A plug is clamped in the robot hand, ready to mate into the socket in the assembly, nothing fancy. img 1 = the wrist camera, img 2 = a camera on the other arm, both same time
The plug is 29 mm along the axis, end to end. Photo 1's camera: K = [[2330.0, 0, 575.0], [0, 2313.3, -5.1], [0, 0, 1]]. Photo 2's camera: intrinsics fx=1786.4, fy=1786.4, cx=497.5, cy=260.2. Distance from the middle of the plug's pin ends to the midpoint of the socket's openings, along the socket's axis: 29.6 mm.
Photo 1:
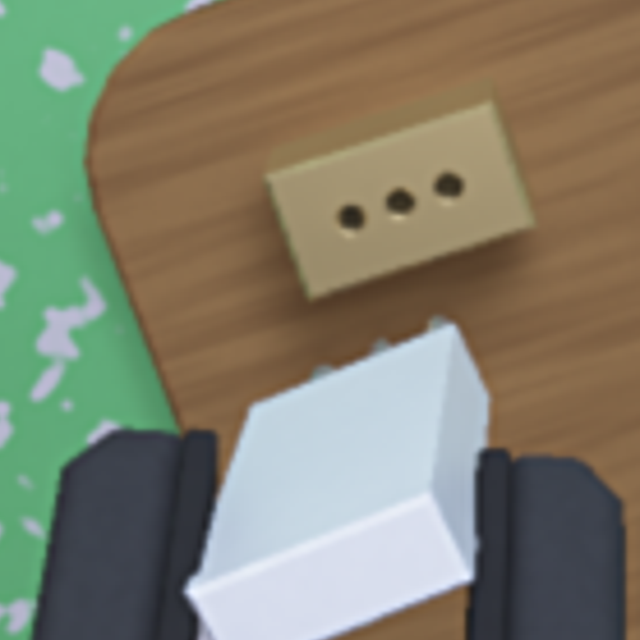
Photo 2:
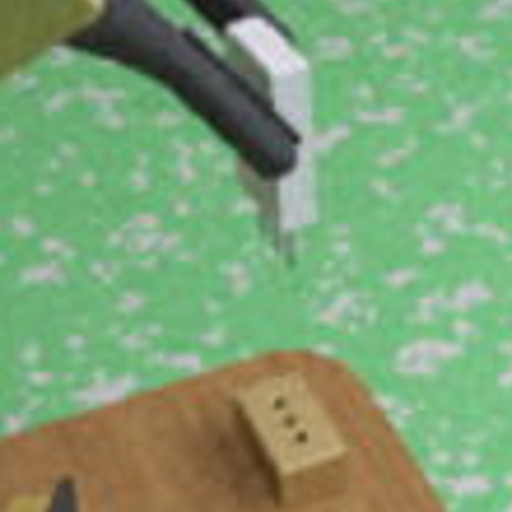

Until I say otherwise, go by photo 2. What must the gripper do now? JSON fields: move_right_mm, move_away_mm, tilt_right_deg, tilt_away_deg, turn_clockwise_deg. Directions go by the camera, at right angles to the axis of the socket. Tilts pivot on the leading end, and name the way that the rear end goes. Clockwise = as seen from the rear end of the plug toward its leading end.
{"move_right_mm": 0.1, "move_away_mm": 0.1, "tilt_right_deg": 1, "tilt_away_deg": -2, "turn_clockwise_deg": 5}

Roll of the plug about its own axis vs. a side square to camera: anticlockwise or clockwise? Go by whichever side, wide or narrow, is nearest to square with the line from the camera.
anticlockwise

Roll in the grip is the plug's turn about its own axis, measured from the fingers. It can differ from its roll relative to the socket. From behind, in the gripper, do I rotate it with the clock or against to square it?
with

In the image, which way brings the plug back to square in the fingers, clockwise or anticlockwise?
clockwise

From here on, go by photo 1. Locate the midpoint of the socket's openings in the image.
(400, 203)

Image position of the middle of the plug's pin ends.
(382, 352)

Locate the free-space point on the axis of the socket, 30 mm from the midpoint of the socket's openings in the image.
(380, 353)

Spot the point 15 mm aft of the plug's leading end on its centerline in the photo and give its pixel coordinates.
(357, 459)

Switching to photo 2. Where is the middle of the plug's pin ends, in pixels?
(279, 250)

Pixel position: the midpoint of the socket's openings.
(288, 419)

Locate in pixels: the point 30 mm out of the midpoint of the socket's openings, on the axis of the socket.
(279, 247)

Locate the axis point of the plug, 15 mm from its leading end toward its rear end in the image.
(272, 149)

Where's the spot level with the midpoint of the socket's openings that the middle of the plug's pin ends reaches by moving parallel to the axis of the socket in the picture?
(288, 420)

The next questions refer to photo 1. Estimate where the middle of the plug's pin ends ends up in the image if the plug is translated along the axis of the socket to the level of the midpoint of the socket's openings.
(401, 205)
